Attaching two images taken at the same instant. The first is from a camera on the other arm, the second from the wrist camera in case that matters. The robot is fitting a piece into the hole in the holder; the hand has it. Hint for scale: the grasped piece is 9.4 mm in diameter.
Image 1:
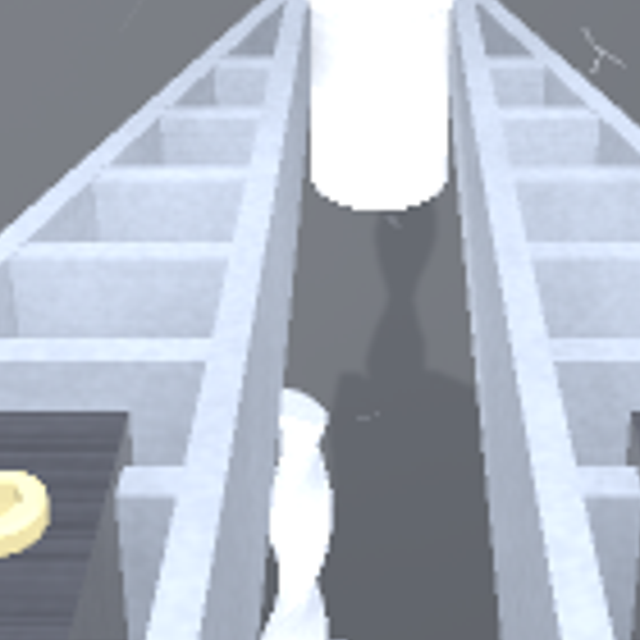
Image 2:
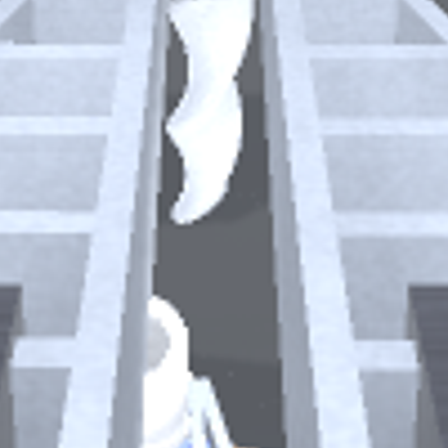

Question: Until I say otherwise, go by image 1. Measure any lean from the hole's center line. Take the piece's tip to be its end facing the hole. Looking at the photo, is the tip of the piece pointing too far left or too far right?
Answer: It's pointing too far right.

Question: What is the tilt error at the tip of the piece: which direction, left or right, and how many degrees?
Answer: Right, 2.0°

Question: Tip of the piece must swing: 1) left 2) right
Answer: 1

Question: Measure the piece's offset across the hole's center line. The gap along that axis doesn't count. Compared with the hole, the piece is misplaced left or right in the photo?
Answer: Left

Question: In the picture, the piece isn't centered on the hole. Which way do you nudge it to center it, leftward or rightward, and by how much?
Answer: Rightward, 10.0 mm

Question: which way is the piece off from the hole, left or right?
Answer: left

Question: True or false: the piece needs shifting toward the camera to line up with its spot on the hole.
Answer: True

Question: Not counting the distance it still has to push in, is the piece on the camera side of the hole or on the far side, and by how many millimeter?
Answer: On the far side, 3.6 mm.

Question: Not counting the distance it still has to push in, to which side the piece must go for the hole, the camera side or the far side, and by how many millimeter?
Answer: To the camera side, 3.6 mm.
